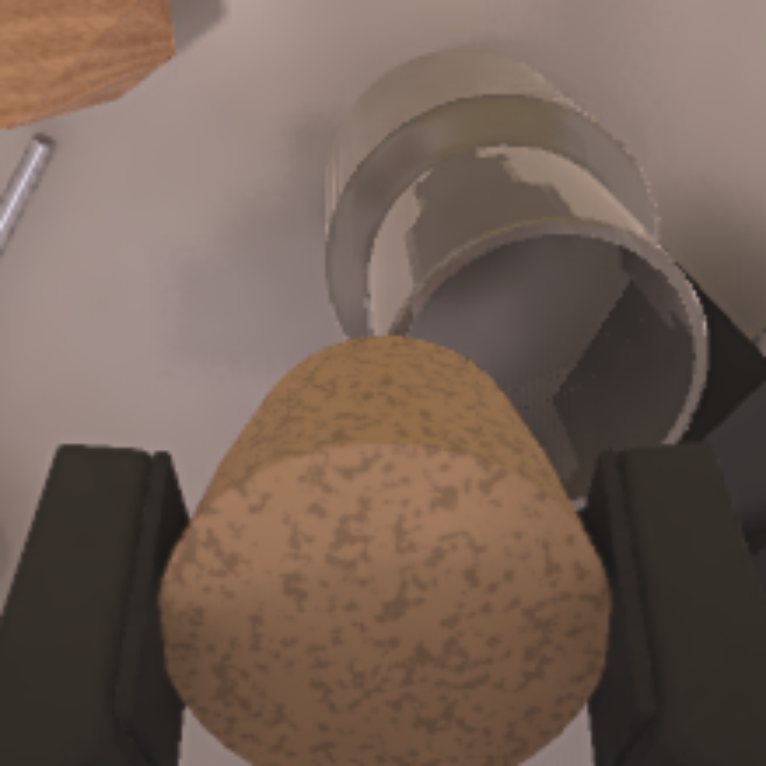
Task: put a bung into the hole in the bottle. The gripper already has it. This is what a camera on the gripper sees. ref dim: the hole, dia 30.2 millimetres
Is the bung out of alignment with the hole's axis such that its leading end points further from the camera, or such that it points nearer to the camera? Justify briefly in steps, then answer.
Leading end at [386, 463]
20 mm back along its center line: [385, 572]
If it were straight, that would be at [398, 589]
The difference has a component of 18.6 px nearer to the camera
At about 10.2 px/mm, that's 18.6 / 10.2 = 1.8 mm
Its back end leans asin(1.8 / 20) = 5° that way, so its leading end points further from the camera
Answer: Further
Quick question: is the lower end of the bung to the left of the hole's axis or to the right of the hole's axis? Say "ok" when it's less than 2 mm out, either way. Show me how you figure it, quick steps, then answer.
Leading end at [386, 463], hole at [549, 378]
Gap along the axis ≈ 6.3 mm
Pushed straight in, it lands at [383, 432]
Its miss has a component of 175.1 px to the left
Scale that way ≈ 10.2 px/mm
Offset = 175.1 / 10.2 = 17.2 mm
Answer: Left
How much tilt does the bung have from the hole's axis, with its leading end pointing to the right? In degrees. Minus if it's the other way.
+2
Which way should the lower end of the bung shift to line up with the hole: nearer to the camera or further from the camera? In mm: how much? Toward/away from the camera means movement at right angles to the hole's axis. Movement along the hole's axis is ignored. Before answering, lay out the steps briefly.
Leading end at [386, 463], hole at [549, 378]
Gap along the axis ≈ 6.3 mm
Pushed straight in, it lands at [383, 432]
Its miss has a component of 10.1 px further from the camera
Scale that way ≈ 8.79 px/mm
Offset = 10.1 / 8.79 = 1.1 mm
Answer: 1.1 mm nearer
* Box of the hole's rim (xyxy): [396, 235, 695, 505]
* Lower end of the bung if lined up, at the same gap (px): [562, 406]
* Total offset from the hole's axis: 17.2 mm
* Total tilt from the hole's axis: 5°
